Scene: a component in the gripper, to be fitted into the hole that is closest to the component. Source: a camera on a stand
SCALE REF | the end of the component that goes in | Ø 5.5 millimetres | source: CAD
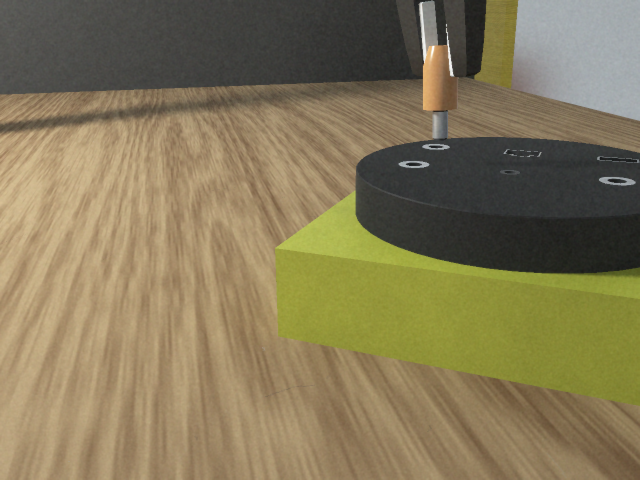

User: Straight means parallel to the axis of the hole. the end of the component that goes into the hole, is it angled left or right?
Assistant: right

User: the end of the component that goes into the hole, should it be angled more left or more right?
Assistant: left

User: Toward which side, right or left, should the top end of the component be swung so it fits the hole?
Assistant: right

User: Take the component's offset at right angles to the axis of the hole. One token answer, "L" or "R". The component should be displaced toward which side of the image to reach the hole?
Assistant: L

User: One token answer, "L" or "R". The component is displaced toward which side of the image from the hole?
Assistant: R
